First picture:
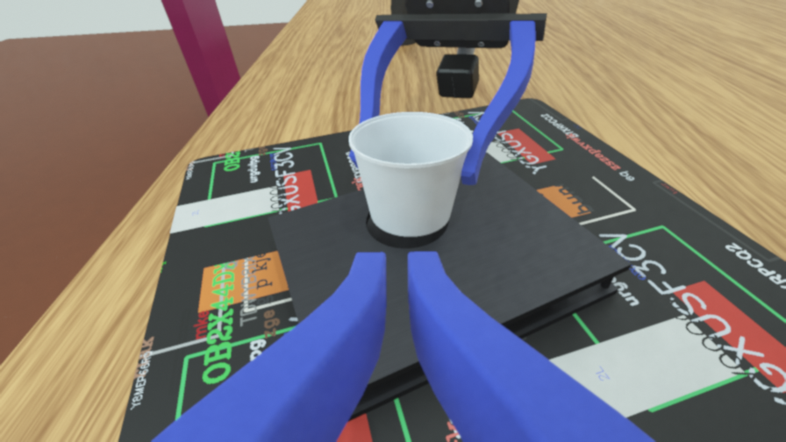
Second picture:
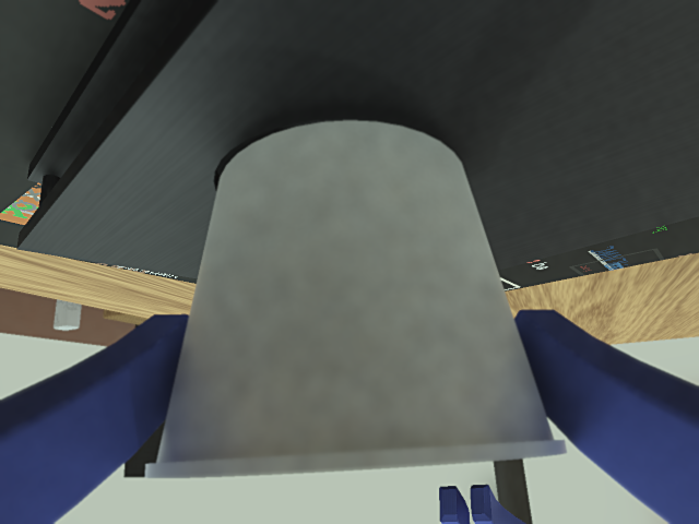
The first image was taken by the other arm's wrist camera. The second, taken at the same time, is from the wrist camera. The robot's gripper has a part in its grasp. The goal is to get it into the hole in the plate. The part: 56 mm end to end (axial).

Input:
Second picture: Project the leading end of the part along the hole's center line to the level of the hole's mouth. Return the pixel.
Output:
(342, 180)

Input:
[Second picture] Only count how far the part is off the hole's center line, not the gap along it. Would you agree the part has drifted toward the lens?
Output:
Yes

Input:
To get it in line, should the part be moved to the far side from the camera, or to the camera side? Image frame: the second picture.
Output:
To the far side from the camera, 4.2 mm.

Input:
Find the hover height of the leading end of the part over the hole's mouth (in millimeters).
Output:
4.1

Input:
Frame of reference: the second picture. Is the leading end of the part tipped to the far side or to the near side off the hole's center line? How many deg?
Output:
4° to the far side

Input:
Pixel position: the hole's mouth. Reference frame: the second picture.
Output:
(338, 189)

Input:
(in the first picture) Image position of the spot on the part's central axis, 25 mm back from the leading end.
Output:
(410, 179)

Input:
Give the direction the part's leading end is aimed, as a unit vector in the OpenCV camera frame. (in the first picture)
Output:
[0.02, 0.79, 0.61]

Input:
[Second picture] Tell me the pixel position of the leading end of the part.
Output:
(343, 197)

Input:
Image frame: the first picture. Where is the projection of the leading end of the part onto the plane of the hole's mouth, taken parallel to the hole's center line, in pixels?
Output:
(410, 215)

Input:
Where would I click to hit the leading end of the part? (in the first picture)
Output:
(410, 211)

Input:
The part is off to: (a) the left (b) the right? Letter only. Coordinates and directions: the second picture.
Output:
b

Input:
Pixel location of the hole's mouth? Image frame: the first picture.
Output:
(407, 219)

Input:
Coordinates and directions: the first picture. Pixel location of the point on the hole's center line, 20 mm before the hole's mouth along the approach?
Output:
(406, 195)
